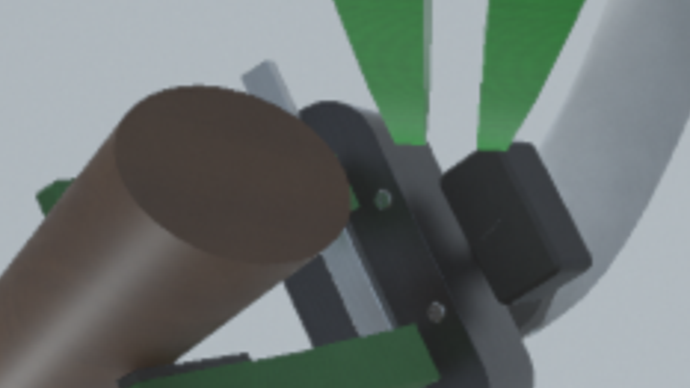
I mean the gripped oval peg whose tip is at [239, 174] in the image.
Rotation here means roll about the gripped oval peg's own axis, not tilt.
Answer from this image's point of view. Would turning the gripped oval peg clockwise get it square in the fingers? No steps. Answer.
No
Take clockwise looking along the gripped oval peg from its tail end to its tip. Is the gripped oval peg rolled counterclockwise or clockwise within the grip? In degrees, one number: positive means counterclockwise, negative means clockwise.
26
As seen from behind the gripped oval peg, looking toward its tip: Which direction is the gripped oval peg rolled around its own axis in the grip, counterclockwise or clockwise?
Counterclockwise
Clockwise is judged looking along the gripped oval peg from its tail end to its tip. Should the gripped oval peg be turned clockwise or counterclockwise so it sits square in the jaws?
Clockwise
